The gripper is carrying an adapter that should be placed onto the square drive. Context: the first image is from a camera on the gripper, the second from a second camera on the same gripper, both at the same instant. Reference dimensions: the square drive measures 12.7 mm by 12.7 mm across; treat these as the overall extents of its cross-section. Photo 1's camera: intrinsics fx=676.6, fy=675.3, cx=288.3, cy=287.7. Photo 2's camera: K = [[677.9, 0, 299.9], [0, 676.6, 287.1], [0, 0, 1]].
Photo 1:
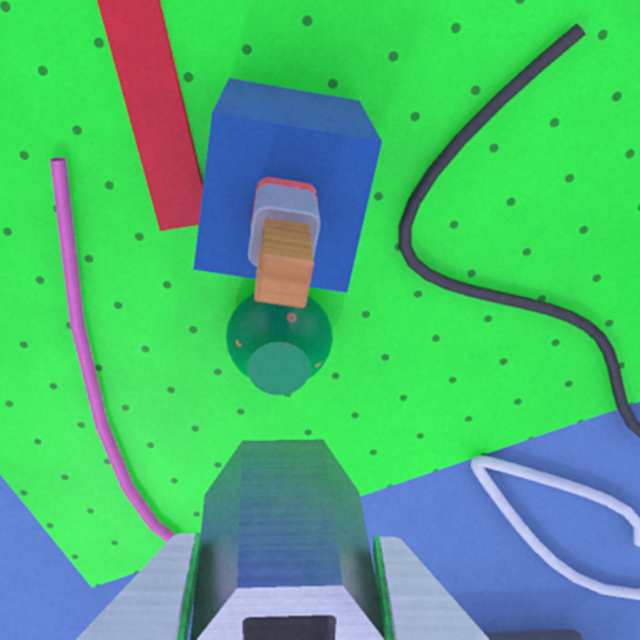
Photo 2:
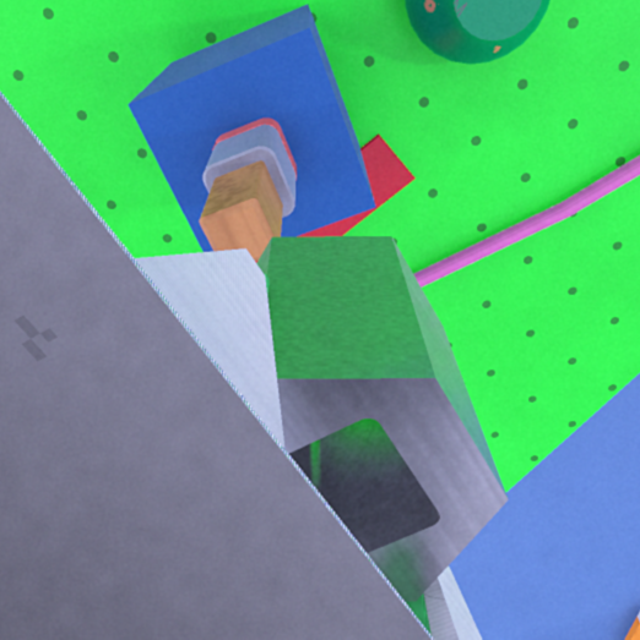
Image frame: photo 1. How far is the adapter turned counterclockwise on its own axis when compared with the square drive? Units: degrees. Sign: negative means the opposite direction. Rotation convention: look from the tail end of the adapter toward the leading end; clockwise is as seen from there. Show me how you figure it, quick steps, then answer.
Across its leading end, its midline runs from (209, 493) to (354, 490)
Matched to the square drive, that would run from (209, 484) to (352, 499)
So it's rolled about 9° counterclockwise
Answer: 9
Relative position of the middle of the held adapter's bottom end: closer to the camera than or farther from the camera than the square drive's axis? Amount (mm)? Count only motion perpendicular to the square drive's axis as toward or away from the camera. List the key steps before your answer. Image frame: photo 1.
Photo 1: leading end at (282, 492), square drive at (283, 283)
Photo 2: leading end at (330, 326), square drive at (239, 238)
Let g be the gap along the axis, d the offset away from photo 1's camera, and s the offset to the right in photo 1
s ≈ -0.2 mm
In photo 1 it looks 38.3 mm out along the axis: 0.43 g + 0.9 d = 38.3
In photo 2 it looks 8.5 mm out along the axis: 0.4 g - 0.64 d - 0.66 s = 8.5
Solving: g = 50.4 mm, d = 18.5 mm
Answer: farther, 18.5 mm
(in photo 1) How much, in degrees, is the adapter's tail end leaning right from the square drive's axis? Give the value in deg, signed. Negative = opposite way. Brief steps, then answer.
Leading end at (282, 492)
20 mm back along its center line: (286, 582)
If it were straight, that would be at (281, 581)
The difference has a component of 4.4 px right
At about 6.37 px/mm, that's 4.4 / 6.37 = 0.7 mm
Its tail end leans asin(0.7 / 20) = 2° that way, so its leading end points left
Answer: 2
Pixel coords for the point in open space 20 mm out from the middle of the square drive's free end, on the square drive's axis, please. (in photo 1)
(283, 323)
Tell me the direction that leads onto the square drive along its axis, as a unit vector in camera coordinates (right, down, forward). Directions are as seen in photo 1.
[-0.01, -0.43, 0.90]
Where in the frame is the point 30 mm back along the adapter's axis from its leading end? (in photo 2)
(341, 491)
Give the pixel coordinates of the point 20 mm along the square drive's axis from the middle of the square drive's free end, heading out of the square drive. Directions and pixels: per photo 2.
(229, 283)
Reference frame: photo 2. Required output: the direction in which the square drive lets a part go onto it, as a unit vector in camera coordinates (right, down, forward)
[0.00, -0.46, 0.89]
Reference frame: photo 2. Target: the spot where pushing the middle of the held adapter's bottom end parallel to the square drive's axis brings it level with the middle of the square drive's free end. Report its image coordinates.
(321, 193)
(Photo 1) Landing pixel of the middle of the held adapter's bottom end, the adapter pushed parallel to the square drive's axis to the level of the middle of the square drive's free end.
(282, 351)
